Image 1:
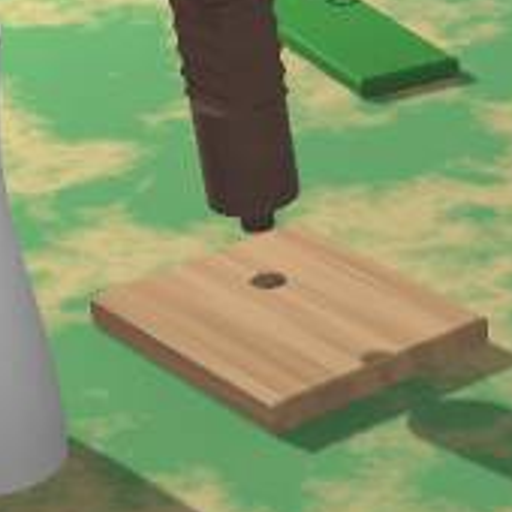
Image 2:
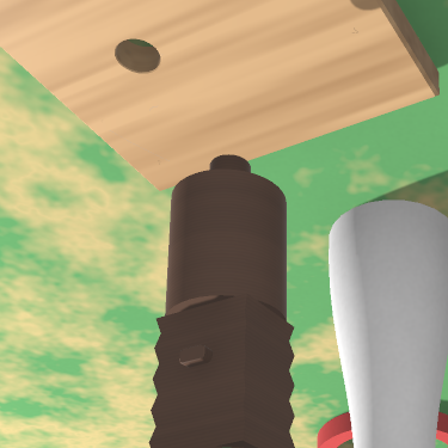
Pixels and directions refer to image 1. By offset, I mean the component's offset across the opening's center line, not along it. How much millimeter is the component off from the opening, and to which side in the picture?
1 mm to the left
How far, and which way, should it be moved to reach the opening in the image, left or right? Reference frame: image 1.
1 mm right
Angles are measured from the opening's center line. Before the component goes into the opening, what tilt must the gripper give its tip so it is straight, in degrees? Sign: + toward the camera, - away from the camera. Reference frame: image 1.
+3°
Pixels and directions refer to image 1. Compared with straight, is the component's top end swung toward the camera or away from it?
The top end is swung toward the camera.
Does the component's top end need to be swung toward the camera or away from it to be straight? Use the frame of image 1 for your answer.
The top end needs to be swung away from the camera.
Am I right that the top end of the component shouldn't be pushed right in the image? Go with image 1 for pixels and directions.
No
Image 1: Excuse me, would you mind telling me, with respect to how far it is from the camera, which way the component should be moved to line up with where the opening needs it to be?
Farther from the camera
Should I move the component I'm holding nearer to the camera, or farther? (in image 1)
I should move it farther.
